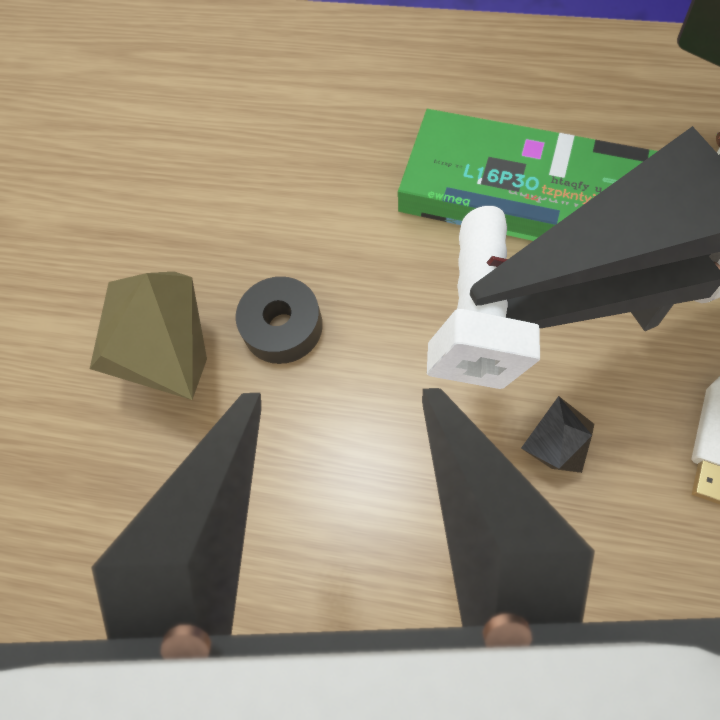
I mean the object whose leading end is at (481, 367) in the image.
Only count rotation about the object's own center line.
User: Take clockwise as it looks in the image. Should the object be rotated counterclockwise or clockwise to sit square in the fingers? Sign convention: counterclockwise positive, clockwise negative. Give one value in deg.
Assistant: 18
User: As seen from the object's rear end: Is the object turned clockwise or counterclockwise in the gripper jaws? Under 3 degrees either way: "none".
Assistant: Counterclockwise
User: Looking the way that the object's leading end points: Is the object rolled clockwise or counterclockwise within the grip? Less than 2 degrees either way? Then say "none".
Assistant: Counterclockwise
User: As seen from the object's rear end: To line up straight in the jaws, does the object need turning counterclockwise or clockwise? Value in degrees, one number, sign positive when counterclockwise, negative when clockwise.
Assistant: -18
